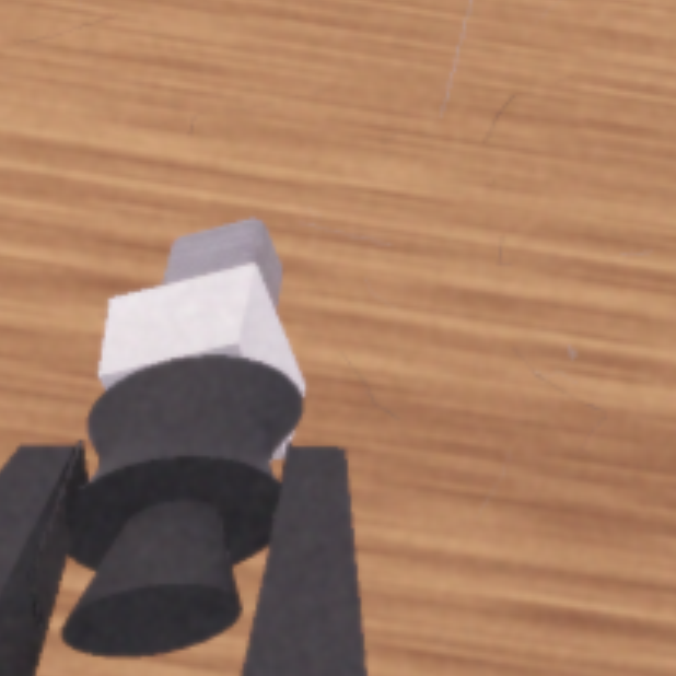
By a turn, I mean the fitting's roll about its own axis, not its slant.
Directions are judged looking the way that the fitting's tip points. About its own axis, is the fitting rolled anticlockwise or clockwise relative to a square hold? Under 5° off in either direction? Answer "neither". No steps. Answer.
anticlockwise
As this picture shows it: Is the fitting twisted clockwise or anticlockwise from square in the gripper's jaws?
anticlockwise
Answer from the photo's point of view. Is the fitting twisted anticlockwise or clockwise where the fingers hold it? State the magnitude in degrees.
16° anticlockwise
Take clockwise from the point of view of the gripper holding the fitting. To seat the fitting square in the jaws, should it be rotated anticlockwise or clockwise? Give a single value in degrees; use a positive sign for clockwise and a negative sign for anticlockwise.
16
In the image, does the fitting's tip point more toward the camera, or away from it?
away
